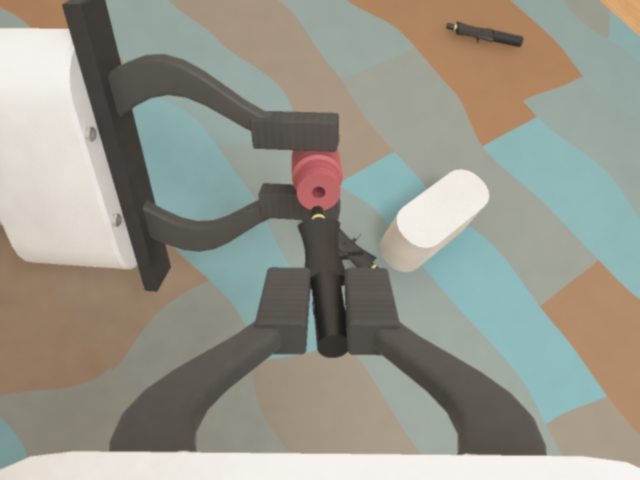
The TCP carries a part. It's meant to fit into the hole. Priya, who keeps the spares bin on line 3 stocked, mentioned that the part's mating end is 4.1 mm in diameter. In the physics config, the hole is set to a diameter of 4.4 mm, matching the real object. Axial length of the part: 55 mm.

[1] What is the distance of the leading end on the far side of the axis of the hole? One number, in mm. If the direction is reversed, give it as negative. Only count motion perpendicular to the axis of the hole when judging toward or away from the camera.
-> -2
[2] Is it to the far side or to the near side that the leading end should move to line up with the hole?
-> Far side
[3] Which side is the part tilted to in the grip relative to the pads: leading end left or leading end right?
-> Left
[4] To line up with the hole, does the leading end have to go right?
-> Yes
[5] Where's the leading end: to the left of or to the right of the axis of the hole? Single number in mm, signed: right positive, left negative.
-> -1
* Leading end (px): x=317, y=211
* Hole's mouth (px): x=318, y=192
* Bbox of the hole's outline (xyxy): [311, 186, 325, 198]
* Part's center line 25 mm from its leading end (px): x=323, y=263
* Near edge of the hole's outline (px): x=318, y=186
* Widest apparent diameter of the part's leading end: 14 px
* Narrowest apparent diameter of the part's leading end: 11 px
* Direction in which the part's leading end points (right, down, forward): [-0.07, -0.60, 0.80]
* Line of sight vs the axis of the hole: 32°
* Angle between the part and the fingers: 16°
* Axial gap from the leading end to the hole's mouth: 13 mm
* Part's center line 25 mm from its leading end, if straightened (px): x=321, y=263
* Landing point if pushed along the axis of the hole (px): x=315, y=188
